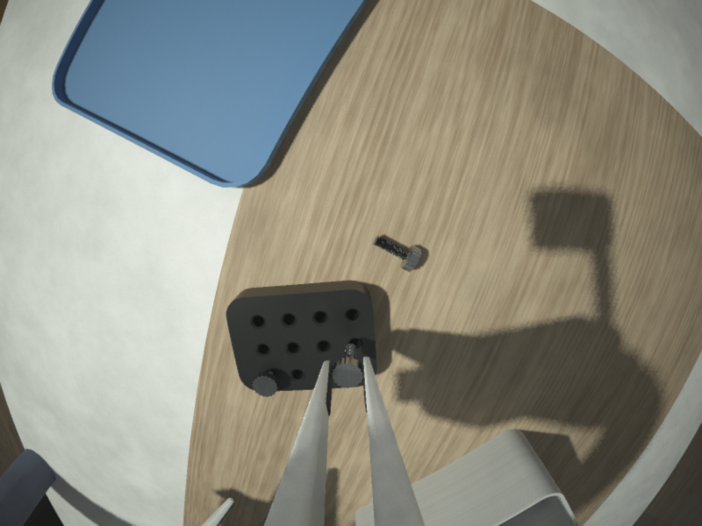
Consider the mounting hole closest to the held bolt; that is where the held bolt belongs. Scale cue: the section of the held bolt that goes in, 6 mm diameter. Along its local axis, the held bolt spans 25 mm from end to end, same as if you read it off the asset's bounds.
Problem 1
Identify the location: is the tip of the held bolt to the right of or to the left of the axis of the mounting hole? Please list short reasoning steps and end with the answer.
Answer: Tip at (350, 348), mounting hole at (355, 344)
Gap along the axis ≈ 10.9 mm
Pushed straight in, it lands at (350, 339)
Its miss has a component of 4.6 px to the left
Scale that way ≈ 1.82 px/mm
Offset = 4.6 / 1.82 = 2.5 mm
Answer: left
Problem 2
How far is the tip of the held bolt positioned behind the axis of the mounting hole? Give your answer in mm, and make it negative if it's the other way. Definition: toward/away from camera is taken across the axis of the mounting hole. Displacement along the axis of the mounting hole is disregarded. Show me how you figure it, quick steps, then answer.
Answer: Tip at (350, 348), mounting hole at (355, 344)
Gap along the axis ≈ 10.9 mm
Pushed straight in, it lands at (350, 339)
Its miss has a component of 5.8 px toward the viewer
Scale that way ≈ 1.62 px/mm
Offset = 5.8 / 1.62 = 3.6 mm
Answer: -3.6
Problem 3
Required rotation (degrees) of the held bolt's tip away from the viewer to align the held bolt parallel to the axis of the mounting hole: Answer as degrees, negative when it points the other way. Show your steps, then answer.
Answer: If it were straight, the held bolt would be seen about 27° from end-on
It's seen about 31° from end-on
Its back end leans 31 - 27 = 4° away from the viewer, so its tip points toward the viewer
Answer: 4
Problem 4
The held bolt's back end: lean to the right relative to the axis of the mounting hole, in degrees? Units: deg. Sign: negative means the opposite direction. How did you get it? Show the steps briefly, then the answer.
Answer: Tip at (350, 348)
20 mm back along its center line: (348, 369)
If it were straight, that would be at (351, 367)
The difference has a component of 3.7 px to the left
At about 2.13 px/mm, that's 3.7 / 2.13 = 1.7 mm
Its back end leans asin(1.7 / 20) = 5° that way, so its tip points to the right
Answer: -5
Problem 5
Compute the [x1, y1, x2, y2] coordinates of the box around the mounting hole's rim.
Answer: [349, 339, 361, 350]
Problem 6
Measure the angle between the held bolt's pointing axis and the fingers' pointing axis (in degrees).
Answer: 4 degrees
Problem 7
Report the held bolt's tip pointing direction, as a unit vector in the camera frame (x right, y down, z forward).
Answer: [0.06, -0.29, 0.96]
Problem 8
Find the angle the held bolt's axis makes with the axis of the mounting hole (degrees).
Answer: 6 degrees
